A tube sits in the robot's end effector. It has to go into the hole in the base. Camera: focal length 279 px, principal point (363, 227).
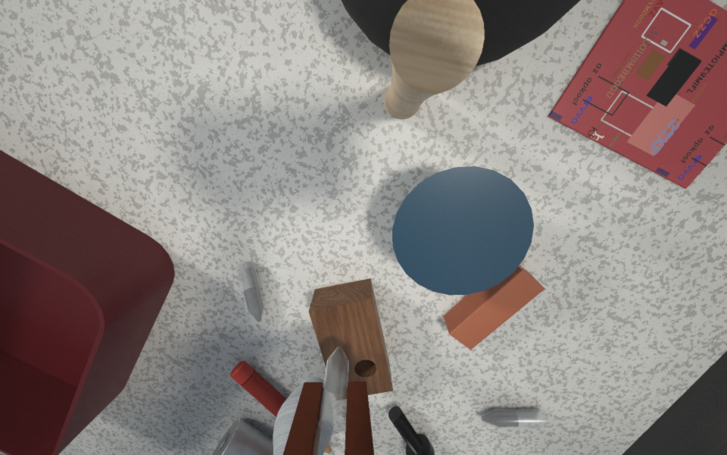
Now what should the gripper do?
Move the tube 1.46 cm to the right and 2.17 cm away from the viewer. Then slide it straight in.
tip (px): (339, 348)
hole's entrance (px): (365, 368)
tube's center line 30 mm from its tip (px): (334, 400)
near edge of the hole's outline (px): (365, 359)
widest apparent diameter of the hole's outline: 22 px
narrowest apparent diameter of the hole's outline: 17 px
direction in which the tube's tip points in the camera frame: [-0.02, -0.31, 0.95]
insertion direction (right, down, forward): [-0.02, -0.31, 0.95]
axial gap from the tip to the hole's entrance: 0.87 cm
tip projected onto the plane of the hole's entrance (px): (340, 337)
